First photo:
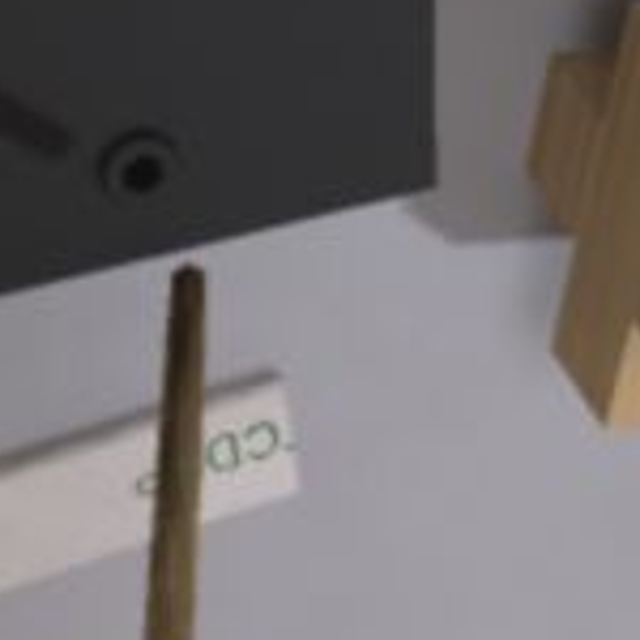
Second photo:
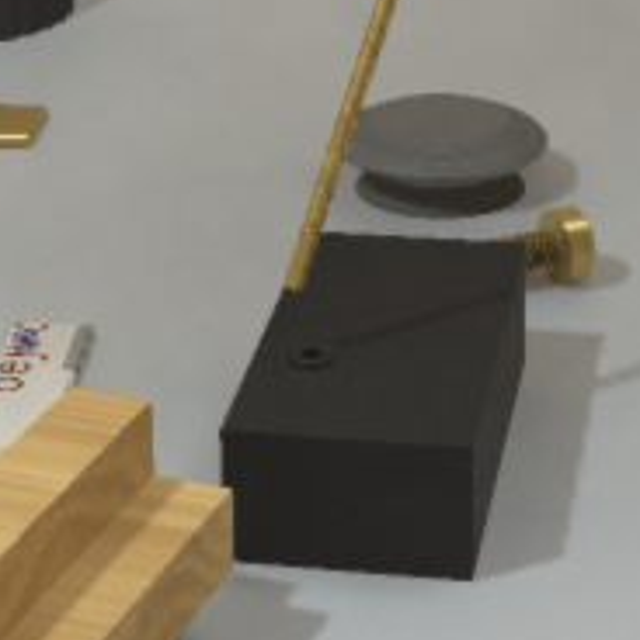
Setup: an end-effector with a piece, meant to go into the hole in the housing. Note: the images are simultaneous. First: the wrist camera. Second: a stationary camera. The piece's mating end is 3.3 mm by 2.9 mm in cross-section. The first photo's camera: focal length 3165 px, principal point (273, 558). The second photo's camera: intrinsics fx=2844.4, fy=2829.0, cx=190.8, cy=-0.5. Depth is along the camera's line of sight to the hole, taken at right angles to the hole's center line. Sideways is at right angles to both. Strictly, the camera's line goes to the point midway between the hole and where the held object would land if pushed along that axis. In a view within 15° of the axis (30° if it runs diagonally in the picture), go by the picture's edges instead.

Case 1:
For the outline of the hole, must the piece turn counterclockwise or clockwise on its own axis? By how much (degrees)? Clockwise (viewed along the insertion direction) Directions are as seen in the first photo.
Unclear from this view: probably between 19 deg clockwise and 13 deg counterclockwise. A closer look or another angle would help.
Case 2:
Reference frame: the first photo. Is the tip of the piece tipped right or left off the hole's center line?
right
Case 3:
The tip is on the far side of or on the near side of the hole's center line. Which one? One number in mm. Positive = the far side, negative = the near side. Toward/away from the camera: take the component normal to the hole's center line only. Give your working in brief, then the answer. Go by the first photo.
The first photo: tip at (189, 280), hole at (143, 174)
The second photo: tip at (292, 288), hole at (310, 354)
Let g be the gap along the axis, d the offset away from the first photo's camera, and s the offset to the right in the first photo
s ≈ -0.9 mm
In the first photo it looks 9.5 mm out along the axis: 0.61 g + 0.79 d = 9.5
In the second photo it looks 11.0 mm out along the axis: 0.9 g - 0.07 d - 0.42 s = 11.0
Solving: g = 12.0 mm, d = 2.7 mm
Answer: 2.7
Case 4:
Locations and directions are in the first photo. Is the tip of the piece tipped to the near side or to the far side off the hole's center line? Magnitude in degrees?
far side, 22 deg
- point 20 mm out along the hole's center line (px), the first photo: (217, 307)
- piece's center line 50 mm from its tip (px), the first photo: (174, 545)
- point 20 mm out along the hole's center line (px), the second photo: (308, 244)
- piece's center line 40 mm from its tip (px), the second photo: (366, 62)
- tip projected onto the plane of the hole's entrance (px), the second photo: (293, 353)
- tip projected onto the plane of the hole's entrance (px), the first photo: (146, 201)
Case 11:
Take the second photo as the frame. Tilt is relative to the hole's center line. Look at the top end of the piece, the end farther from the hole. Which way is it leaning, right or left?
Right
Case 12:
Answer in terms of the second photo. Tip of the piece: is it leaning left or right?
Left.
